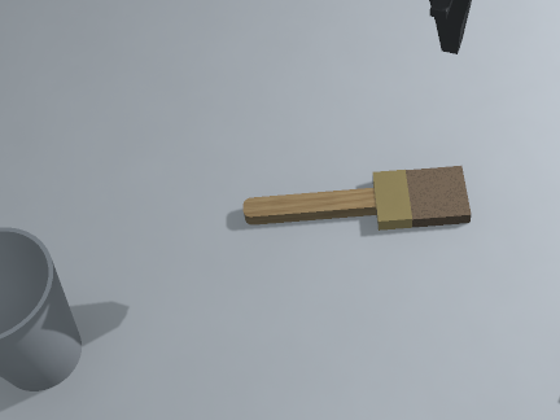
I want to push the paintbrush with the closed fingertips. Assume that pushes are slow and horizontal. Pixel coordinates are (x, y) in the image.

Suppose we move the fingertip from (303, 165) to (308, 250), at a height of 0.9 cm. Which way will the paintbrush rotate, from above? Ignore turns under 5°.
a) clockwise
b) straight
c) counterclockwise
c
